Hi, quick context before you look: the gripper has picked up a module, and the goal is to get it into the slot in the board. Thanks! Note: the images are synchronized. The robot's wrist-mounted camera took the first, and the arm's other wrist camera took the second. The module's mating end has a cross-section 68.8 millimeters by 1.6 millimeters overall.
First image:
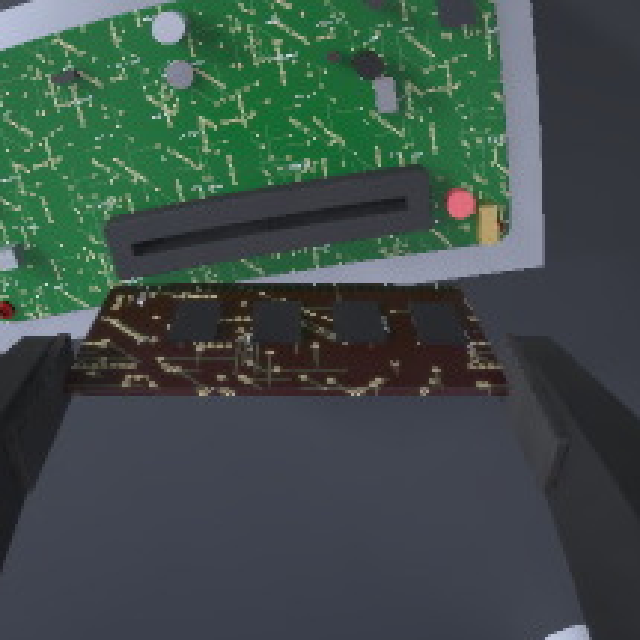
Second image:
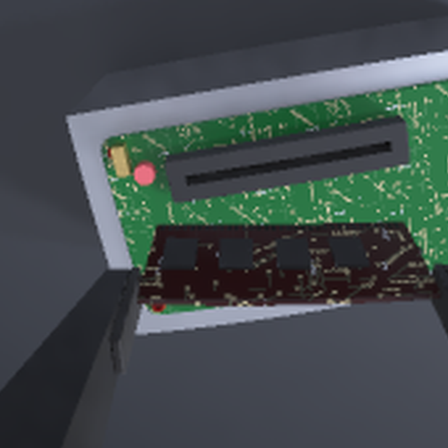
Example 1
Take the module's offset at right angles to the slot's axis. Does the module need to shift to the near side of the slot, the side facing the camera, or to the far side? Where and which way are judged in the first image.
far
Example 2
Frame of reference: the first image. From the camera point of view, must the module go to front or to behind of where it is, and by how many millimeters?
To behind, 3 mm
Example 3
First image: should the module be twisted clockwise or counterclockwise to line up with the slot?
counterclockwise
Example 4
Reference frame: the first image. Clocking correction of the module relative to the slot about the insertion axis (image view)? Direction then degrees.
CCW 10 deg
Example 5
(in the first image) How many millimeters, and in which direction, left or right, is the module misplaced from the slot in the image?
5 mm, right
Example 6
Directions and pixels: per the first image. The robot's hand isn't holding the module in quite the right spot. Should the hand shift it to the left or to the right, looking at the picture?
It should shift it to the left.
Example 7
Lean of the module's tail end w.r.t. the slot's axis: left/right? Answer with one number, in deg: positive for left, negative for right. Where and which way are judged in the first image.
0
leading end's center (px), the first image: (286, 285)
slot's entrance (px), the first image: (266, 225)
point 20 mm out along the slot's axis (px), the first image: (264, 256)
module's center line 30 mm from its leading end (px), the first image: (285, 367)
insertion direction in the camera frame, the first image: [0.00, -0.56, 0.83]
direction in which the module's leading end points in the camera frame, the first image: [0.00, -0.55, 0.84]
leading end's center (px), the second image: (282, 226)
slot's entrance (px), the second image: (289, 164)
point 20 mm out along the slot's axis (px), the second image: (293, 187)
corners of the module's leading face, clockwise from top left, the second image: (161, 223), (399, 221), (398, 226), (162, 228)
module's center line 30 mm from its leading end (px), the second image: (289, 286)
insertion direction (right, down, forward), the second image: [0.00, -0.28, 0.96]
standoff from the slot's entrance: 40 mm
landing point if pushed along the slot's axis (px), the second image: (274, 171)
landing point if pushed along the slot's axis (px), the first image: (285, 215)
